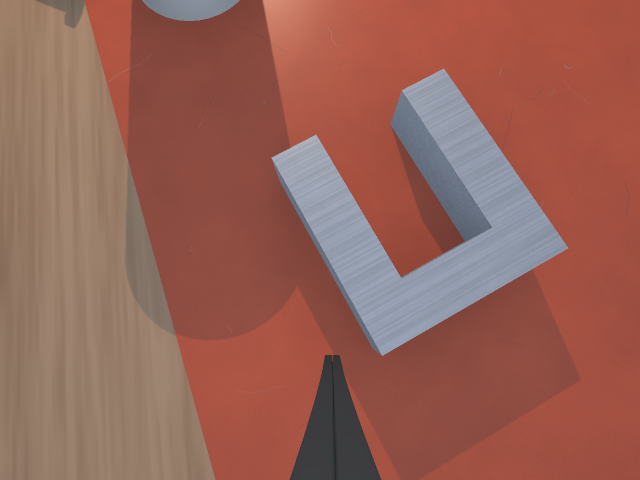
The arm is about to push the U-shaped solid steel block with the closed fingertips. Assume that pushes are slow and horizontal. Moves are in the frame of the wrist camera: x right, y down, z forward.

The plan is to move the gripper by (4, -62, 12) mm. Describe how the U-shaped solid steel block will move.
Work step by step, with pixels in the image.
The push goes from (332, 365) to (340, 224).
In the image, it goes mostly up.
The center of mass is at (415, 223).
The push's line passes left of the center of mass.
Pushing up, left of the center of mass, turns it clockwise.
Answer: It slides, and turns clockwise by about 15° (seen from above).
